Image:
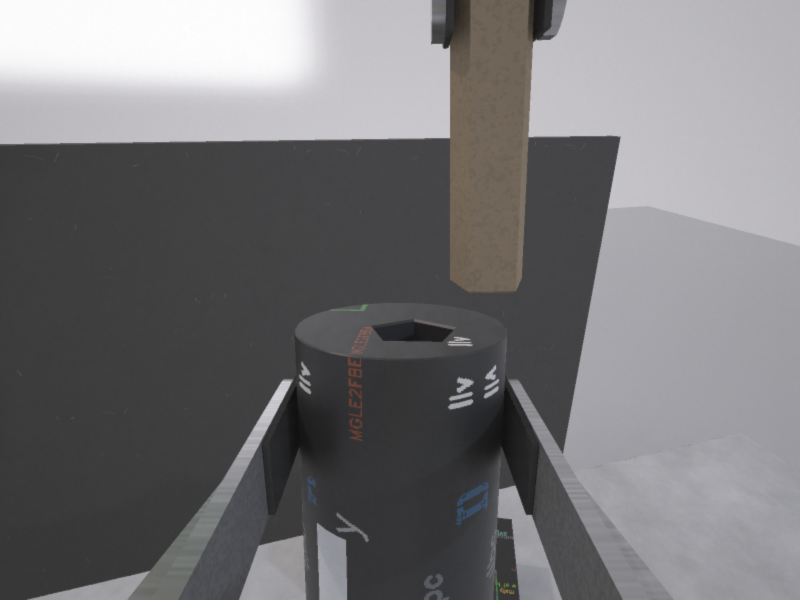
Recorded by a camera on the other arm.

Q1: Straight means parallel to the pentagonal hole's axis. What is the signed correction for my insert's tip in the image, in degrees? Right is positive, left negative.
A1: -2°
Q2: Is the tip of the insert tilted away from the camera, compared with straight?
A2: Yes
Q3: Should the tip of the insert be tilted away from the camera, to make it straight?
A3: No
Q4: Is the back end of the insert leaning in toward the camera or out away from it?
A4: toward
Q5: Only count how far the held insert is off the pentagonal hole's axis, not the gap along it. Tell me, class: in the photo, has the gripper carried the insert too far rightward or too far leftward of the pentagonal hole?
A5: It has carried it too far rightward.
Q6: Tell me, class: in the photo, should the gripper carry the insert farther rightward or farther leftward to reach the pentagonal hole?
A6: It should carry it farther leftward.
